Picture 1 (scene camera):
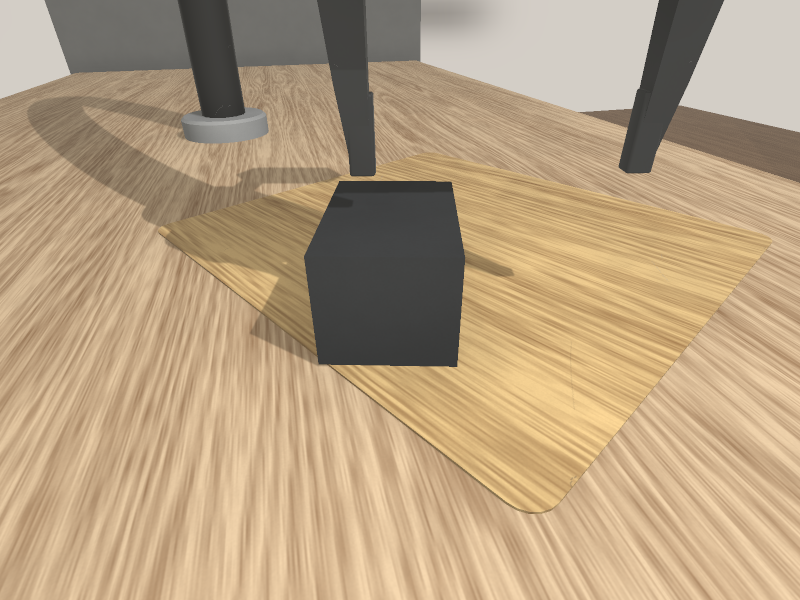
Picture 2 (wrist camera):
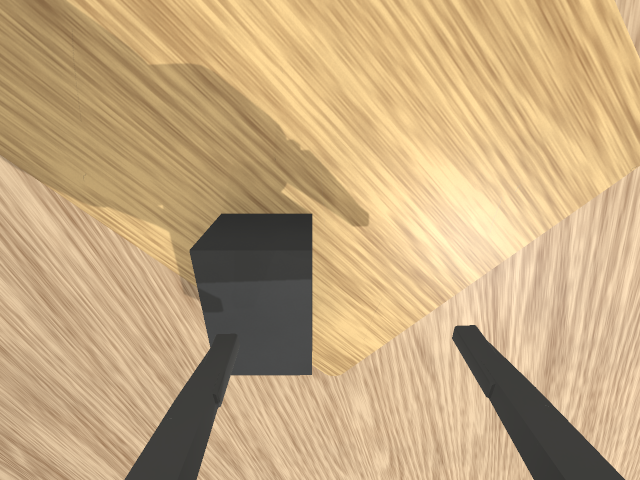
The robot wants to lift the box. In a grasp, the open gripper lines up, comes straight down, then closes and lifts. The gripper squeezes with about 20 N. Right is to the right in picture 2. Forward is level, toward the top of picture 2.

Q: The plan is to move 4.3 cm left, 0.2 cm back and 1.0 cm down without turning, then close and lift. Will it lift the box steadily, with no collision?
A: No.

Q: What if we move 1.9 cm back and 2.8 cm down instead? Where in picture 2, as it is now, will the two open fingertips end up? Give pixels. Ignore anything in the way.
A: [255, 328] and [424, 322]

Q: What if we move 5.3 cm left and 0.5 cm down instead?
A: [126, 332] and [333, 325]

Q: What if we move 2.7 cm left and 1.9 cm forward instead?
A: [168, 307] and [397, 299]

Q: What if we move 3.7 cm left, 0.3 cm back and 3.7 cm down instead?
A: [190, 294] and [358, 288]
